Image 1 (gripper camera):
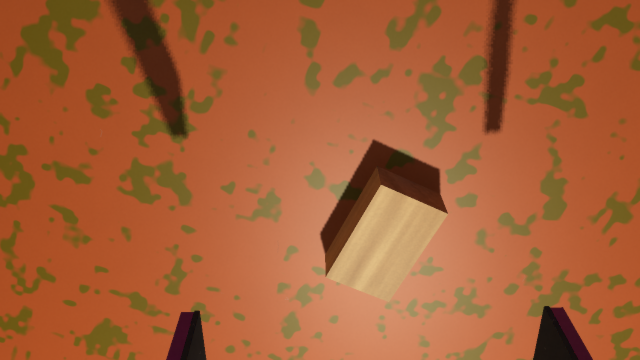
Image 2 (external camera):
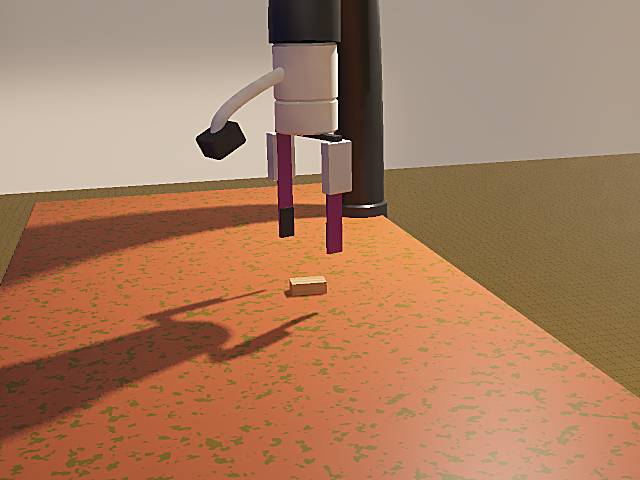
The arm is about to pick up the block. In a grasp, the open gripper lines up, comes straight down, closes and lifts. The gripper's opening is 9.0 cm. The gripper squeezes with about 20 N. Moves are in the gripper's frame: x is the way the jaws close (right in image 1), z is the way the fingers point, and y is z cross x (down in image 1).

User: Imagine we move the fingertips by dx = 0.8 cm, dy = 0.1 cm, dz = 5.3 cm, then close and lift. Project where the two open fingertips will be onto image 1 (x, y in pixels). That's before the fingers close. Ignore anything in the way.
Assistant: [251, 235] and [507, 231]

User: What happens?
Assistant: It's held firmly, and lifts cleanly.
